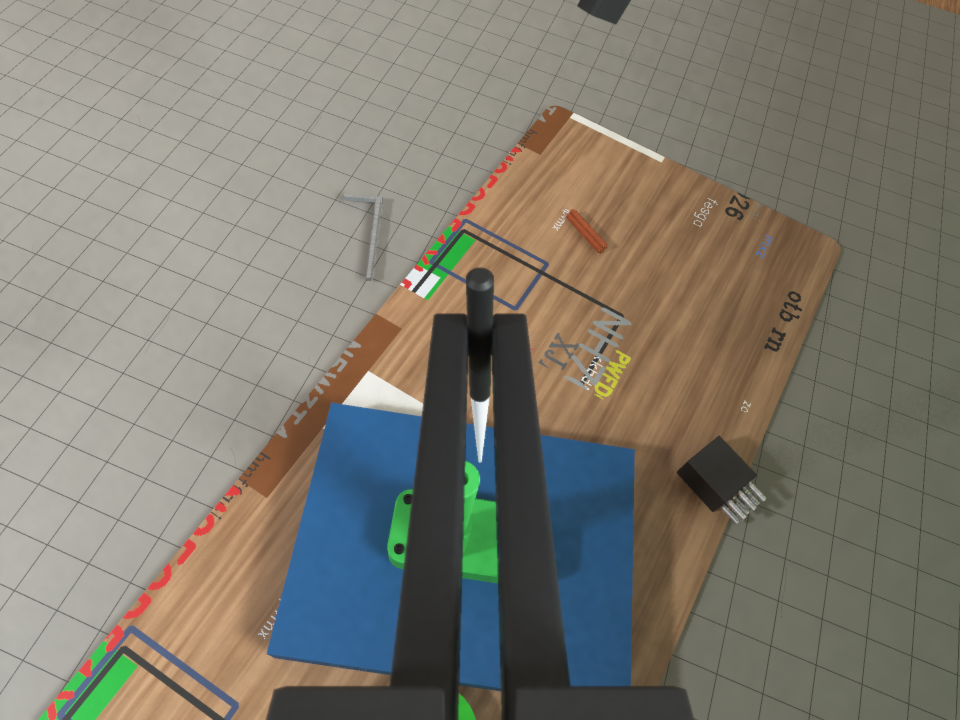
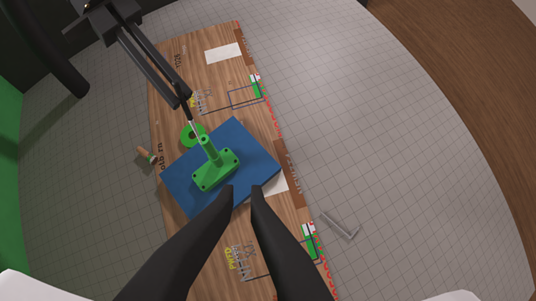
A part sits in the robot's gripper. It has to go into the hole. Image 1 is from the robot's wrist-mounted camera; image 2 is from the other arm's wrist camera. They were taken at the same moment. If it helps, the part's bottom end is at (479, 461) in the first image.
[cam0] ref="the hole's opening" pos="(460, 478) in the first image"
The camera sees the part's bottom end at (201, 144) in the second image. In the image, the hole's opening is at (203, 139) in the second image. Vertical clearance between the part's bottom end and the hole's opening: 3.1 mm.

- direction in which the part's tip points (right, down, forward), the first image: [0.00, 0.46, 0.89]
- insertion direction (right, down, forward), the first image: [-0.09, 0.48, 0.87]
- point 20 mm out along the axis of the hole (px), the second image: (198, 131)
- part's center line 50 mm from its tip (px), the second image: (191, 121)
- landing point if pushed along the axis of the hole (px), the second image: (202, 145)
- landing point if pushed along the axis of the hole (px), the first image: (479, 464)
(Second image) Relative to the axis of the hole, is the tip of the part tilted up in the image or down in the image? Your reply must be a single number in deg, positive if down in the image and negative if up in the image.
4
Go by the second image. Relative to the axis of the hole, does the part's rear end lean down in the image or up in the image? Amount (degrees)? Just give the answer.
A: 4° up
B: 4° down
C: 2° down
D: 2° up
A
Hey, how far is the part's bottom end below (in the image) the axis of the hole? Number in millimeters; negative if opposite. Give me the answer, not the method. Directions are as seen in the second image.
8.2
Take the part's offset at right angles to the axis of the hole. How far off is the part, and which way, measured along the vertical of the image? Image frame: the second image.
8.2 mm toward the bottom
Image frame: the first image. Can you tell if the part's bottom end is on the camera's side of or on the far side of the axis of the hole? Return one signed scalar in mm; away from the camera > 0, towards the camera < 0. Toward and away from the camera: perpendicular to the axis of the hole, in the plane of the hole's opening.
6.4
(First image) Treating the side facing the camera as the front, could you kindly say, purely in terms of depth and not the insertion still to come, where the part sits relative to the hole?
Behind it
